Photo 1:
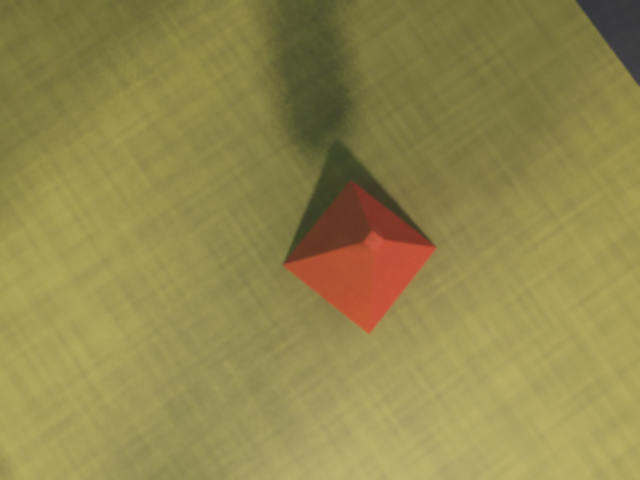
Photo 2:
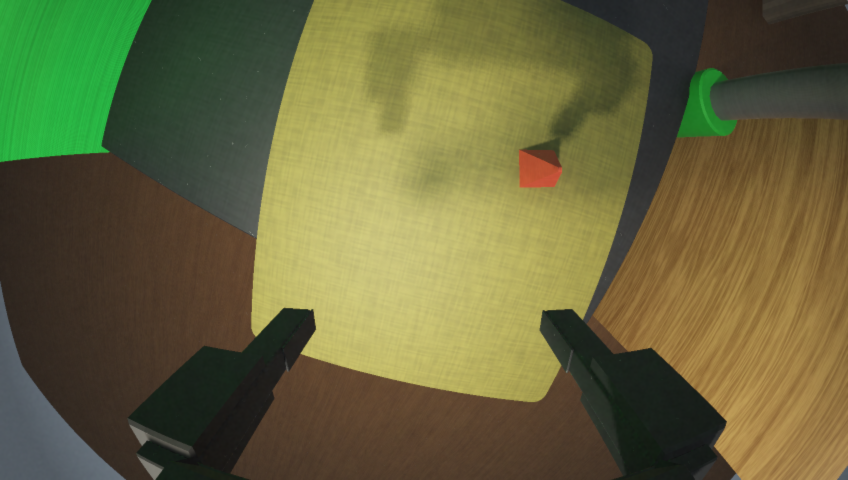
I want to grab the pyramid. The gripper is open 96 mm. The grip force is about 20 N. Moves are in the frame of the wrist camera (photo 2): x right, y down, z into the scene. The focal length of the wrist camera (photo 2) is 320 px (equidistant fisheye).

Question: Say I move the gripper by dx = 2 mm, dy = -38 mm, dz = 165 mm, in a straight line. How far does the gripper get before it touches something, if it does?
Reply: All the way

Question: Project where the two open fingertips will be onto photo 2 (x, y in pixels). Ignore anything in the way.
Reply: [376, 235] and [480, 235]

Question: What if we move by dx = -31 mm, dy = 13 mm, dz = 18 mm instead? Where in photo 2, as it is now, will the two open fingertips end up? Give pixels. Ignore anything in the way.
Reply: [272, 331] and [464, 340]

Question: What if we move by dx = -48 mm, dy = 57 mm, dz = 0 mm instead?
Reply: [239, 416] and [427, 439]

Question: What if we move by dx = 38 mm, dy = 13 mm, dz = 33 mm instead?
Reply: [406, 330] and [580, 324]

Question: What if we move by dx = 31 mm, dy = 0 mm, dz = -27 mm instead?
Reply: [377, 342] and [635, 329]
